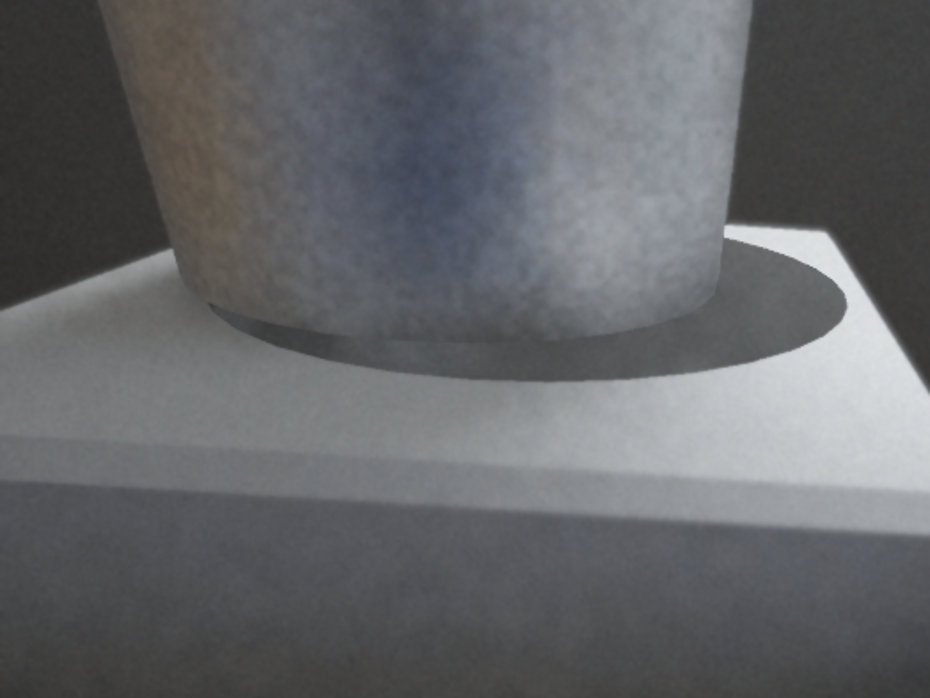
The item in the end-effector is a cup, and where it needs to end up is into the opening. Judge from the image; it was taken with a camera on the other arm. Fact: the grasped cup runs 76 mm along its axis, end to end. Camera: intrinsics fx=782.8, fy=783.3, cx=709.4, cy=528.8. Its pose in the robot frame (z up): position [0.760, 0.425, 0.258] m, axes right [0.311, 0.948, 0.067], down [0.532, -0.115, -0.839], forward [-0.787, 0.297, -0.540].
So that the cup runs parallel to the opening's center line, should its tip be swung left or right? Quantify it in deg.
Right, 1°
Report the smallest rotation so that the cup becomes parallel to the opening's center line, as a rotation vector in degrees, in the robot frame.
[1, 0, 0]
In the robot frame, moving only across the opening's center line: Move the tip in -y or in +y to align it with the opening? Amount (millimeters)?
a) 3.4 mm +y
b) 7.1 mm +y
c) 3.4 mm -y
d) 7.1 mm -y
b
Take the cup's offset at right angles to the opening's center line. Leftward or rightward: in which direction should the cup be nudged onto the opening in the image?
Rightward
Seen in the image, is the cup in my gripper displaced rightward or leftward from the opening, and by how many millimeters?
Leftward, 7.3 mm
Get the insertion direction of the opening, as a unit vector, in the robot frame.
[0.02, -0.01, -1.00]
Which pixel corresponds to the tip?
(471, 262)
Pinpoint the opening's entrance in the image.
(549, 273)
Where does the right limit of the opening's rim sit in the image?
(828, 276)
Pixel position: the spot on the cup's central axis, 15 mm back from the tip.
(458, 83)
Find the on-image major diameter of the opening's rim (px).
640 px
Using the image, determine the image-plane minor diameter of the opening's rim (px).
166 px
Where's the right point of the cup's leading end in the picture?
(710, 270)
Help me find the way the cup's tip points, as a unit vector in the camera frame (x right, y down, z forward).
[-0.08, 0.85, 0.52]
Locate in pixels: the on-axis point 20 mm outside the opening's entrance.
(540, 29)
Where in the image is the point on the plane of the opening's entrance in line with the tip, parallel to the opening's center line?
(471, 268)
